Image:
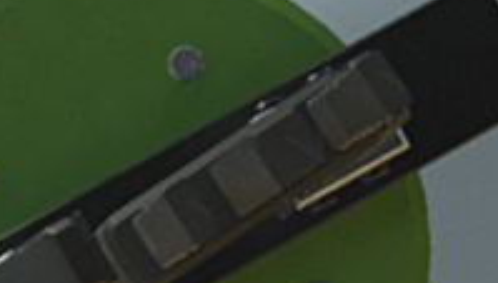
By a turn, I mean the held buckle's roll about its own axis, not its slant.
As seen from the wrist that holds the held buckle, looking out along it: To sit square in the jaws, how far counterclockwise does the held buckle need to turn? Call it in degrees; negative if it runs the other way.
4.6
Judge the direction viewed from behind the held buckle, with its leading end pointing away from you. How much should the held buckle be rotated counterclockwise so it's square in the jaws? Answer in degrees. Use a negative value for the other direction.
4.6
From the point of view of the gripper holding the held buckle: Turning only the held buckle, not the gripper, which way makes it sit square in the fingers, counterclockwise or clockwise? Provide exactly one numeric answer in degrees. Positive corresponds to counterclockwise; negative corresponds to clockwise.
4.6
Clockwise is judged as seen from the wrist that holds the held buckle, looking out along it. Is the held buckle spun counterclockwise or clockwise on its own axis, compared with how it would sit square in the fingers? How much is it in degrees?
Clockwise, 4.6°
